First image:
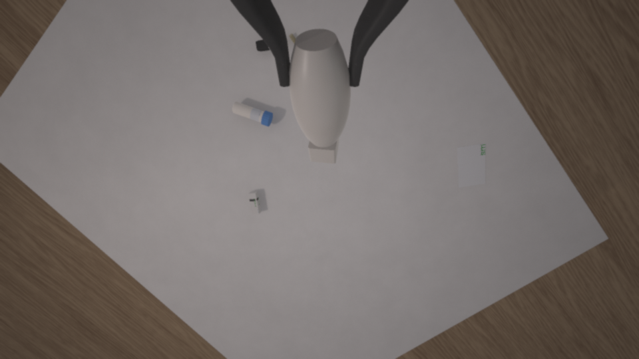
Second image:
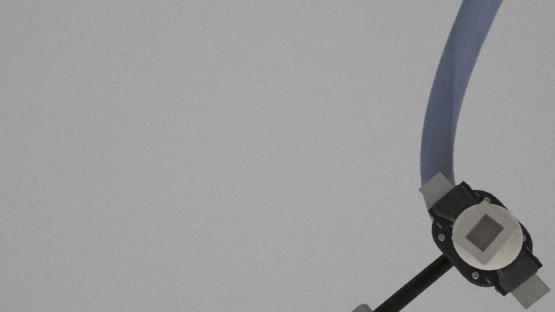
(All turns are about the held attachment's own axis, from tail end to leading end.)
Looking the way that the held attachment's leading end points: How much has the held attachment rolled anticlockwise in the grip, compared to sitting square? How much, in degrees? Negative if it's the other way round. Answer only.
-10
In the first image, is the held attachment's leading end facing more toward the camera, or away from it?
Away
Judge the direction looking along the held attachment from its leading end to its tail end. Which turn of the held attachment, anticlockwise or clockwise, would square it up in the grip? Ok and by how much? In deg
Clockwise, 10°
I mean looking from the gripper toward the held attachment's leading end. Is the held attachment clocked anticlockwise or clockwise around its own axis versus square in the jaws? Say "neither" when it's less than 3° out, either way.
Clockwise
